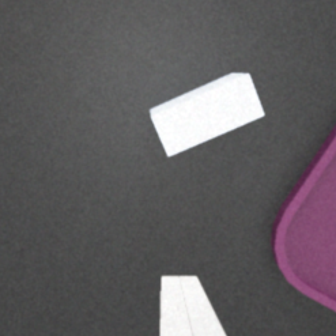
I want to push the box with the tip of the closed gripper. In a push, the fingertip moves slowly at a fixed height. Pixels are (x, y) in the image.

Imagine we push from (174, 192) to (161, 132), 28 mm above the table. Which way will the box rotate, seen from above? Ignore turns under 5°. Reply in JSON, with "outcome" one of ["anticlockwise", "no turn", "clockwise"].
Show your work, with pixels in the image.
In the image, it goes mostly up.
The center of mass is at (202, 112).
The push's line passes left of the center of mass.
Pushing up, left of the center of mass, turns it clockwise.
Answer: {"outcome": "clockwise"}
